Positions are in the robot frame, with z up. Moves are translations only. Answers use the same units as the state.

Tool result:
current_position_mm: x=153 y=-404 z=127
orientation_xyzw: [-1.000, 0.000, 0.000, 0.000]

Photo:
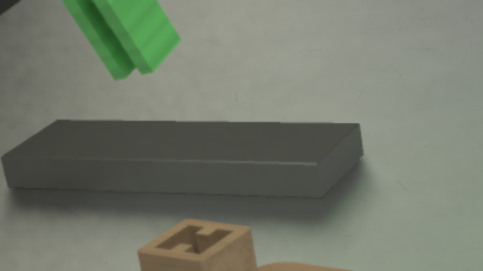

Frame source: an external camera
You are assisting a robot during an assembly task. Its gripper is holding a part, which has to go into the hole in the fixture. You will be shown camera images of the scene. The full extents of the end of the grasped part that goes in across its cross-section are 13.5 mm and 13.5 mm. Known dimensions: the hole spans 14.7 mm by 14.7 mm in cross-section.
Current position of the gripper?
x=153 y=-404 z=127
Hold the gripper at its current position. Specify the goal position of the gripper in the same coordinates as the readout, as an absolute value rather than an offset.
x=153 y=-404 z=127
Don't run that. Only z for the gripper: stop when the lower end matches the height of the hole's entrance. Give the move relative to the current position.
x=0 y=0 z=-47
